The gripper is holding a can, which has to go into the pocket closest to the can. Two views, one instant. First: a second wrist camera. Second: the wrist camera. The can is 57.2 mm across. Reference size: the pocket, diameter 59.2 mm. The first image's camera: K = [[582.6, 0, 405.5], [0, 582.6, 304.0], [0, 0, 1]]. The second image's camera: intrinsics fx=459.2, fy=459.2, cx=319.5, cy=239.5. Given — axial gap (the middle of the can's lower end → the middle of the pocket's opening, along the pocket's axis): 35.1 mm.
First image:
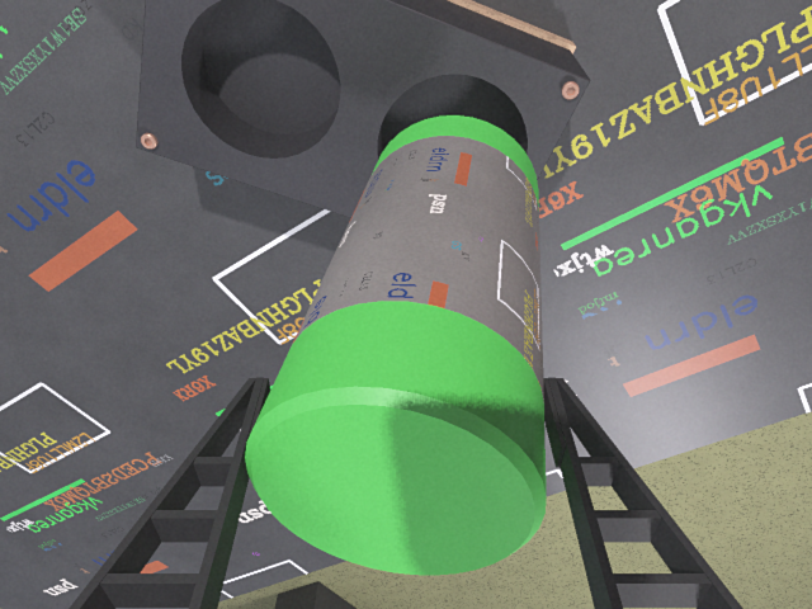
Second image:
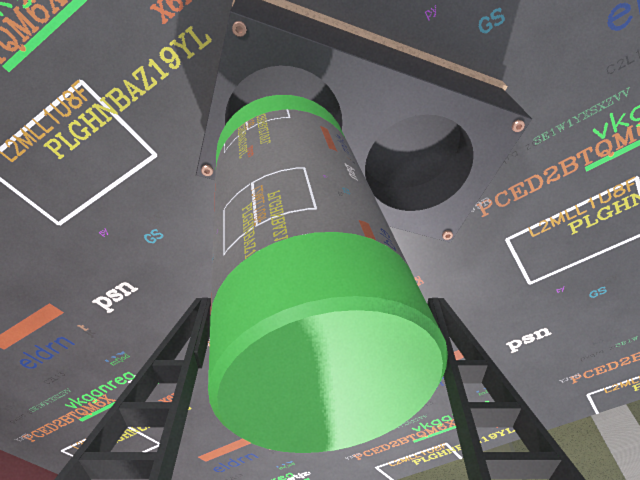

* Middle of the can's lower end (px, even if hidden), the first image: (454, 194)
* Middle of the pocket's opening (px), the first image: (451, 151)
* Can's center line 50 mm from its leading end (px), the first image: (436, 277)
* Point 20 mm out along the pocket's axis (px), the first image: (452, 173)
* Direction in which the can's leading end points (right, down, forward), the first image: [0.16, -0.62, 0.77]
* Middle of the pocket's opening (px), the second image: (284, 125)
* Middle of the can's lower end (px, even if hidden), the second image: (282, 156)
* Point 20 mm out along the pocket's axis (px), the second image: (283, 143)
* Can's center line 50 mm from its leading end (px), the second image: (296, 219)
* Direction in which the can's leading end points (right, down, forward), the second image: [-0.16, -0.59, 0.79]
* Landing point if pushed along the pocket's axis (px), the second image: (283, 123)
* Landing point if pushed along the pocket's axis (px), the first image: (452, 153)

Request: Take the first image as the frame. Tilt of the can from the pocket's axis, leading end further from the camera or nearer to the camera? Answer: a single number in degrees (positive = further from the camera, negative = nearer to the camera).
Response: -0.7

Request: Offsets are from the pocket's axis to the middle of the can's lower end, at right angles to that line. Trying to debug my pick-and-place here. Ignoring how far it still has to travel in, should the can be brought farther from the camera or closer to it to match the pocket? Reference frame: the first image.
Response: Closer

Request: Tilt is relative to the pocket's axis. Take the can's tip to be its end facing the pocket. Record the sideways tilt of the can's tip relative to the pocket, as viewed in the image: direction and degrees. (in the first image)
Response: Right, 6.9°

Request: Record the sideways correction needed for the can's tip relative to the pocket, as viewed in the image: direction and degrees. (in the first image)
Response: Left, 6.9°
